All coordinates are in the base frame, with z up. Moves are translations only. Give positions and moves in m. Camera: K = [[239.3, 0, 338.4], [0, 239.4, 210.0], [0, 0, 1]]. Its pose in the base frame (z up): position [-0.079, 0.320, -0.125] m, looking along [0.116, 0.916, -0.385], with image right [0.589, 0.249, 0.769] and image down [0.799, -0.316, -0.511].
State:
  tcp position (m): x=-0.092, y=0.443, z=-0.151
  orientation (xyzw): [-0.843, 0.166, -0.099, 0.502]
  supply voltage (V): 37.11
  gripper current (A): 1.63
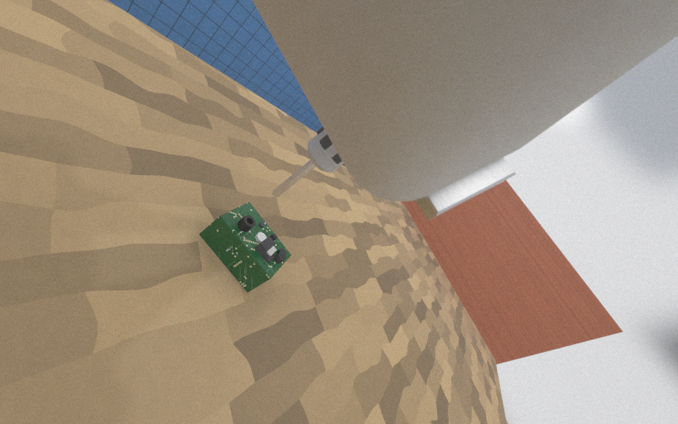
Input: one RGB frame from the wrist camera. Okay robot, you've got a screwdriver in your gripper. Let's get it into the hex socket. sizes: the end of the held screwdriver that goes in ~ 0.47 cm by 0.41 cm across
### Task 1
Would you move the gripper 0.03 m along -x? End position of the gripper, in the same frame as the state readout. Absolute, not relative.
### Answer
x=-0.122, y=0.443, z=-0.151
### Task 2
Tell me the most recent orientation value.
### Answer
[-0.843, 0.166, -0.099, 0.502]
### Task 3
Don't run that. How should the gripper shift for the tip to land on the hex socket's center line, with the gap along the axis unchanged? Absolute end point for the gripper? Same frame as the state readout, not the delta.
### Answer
x=-0.089, y=0.446, z=-0.151
